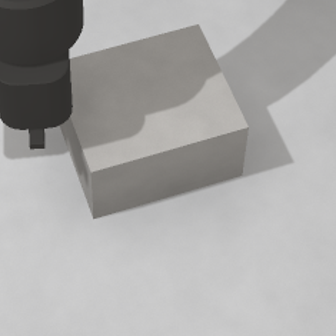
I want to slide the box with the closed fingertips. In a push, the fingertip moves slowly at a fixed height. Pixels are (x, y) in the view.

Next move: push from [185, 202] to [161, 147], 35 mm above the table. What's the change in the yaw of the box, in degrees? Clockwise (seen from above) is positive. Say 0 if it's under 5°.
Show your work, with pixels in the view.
In the view, it goes mostly up.
The center of mass is at [146, 120]. Projected to the push's height, it's at [147, 115].
The push's line passes through the center of mass.
Pushing up, through the center of mass, slides it with almost no turn.
Answer: 0
